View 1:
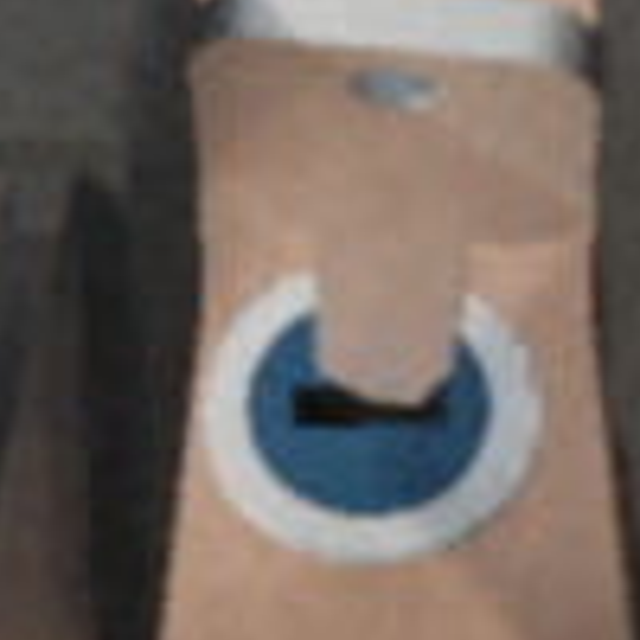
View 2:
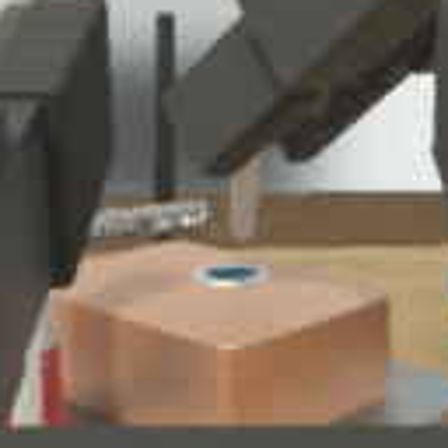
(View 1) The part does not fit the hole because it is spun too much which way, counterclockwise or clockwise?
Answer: clockwise
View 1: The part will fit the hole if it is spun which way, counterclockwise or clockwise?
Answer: counterclockwise
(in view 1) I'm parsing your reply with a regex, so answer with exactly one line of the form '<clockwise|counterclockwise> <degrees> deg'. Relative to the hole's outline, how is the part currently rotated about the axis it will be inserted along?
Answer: clockwise 8 deg
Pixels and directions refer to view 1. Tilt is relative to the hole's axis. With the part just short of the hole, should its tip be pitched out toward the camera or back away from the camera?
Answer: Out toward the camera
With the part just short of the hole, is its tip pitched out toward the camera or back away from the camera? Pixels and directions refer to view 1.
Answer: Back away from the camera
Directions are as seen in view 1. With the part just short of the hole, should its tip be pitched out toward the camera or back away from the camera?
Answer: Out toward the camera
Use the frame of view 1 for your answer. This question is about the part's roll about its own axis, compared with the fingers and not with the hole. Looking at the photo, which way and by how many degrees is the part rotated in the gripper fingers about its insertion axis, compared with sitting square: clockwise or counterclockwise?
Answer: clockwise, 6°
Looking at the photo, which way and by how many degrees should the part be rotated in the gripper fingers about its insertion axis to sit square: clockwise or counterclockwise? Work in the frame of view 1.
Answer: counterclockwise, 6°
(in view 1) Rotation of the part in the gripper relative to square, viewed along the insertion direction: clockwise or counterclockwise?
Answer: Clockwise
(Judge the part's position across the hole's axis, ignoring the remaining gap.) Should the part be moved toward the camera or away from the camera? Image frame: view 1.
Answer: away from the camera
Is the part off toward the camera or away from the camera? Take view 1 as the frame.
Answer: toward the camera
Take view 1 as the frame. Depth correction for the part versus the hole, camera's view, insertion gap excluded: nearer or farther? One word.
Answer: farther
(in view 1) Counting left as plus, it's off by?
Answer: -2 mm
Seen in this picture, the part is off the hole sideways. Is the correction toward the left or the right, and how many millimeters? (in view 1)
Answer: Toward the left, 2 mm
